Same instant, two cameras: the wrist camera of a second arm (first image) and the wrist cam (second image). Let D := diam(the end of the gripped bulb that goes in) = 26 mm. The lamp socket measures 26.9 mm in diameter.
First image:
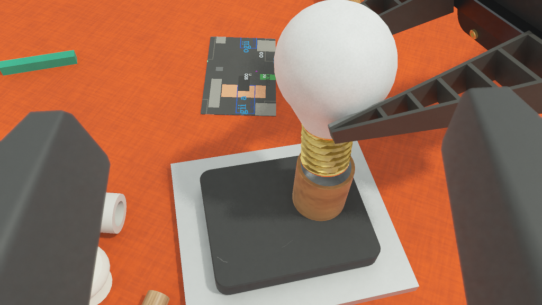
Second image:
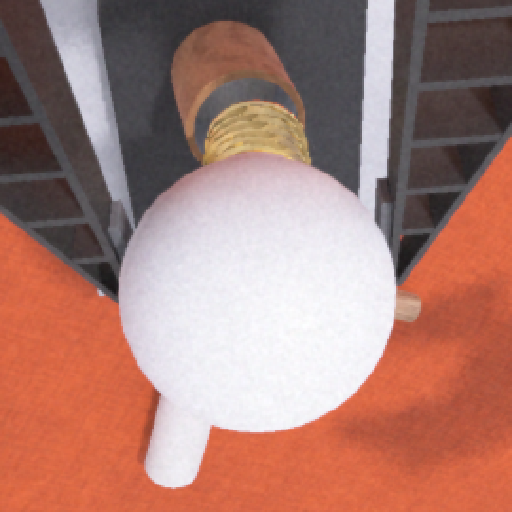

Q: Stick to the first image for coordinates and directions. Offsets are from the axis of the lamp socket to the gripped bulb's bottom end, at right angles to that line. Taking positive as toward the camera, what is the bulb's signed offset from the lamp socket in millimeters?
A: +2 mm

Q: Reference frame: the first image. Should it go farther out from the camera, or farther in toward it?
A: Farther out from the camera, 2 mm.

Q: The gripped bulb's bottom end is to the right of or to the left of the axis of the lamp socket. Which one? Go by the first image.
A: left

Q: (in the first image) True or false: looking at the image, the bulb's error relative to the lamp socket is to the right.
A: False

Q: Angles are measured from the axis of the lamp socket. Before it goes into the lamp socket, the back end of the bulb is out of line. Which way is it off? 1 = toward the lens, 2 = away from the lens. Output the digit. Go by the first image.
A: 2

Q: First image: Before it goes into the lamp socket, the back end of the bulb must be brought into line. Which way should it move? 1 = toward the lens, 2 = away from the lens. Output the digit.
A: 1

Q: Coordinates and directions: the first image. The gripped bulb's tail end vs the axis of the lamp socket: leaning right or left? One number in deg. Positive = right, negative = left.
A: -5

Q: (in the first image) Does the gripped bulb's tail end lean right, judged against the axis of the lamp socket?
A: no
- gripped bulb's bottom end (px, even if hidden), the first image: [324, 160]
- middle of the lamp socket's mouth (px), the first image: [326, 164]
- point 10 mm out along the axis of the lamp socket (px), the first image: [328, 153]
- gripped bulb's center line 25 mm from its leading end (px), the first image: [328, 122]
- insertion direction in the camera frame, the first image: [-0.05, 0.61, 0.79]
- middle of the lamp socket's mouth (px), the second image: [247, 127]
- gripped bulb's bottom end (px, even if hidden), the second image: [256, 144]
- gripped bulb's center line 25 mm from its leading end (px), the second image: [257, 199]
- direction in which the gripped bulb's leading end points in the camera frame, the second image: [-0.08, -0.62, 0.78]
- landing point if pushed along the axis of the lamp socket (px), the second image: [251, 133]
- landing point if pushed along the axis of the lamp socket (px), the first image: [323, 167]

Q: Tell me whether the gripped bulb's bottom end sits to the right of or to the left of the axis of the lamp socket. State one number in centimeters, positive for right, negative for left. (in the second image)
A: +0.1

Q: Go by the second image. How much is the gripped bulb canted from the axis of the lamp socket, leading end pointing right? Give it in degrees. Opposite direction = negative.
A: +10

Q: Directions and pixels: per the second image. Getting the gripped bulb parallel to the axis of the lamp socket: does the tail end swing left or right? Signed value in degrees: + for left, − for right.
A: -10
